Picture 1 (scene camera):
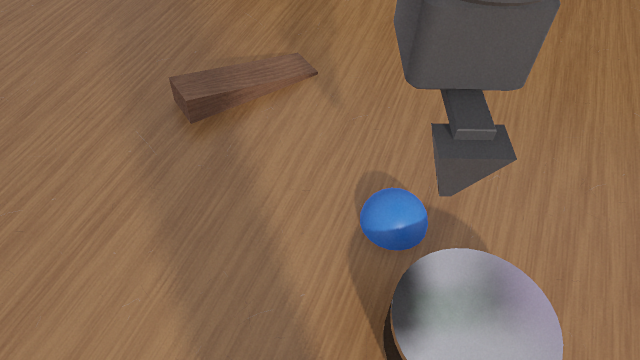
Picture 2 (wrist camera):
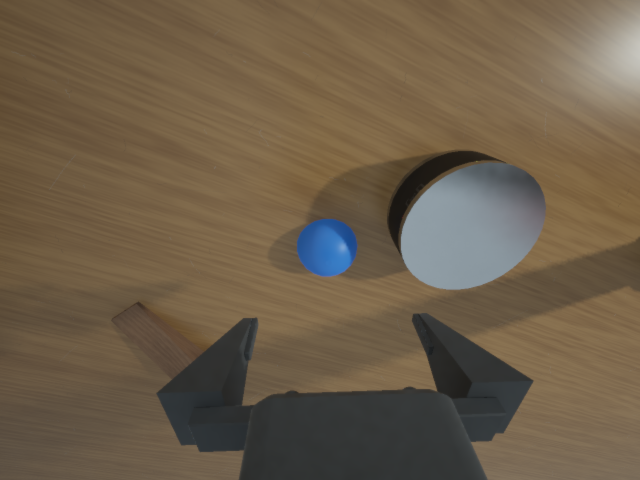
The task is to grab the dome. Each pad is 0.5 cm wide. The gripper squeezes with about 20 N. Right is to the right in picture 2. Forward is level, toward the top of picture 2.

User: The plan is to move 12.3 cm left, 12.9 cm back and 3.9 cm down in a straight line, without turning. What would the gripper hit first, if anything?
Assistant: Nothing
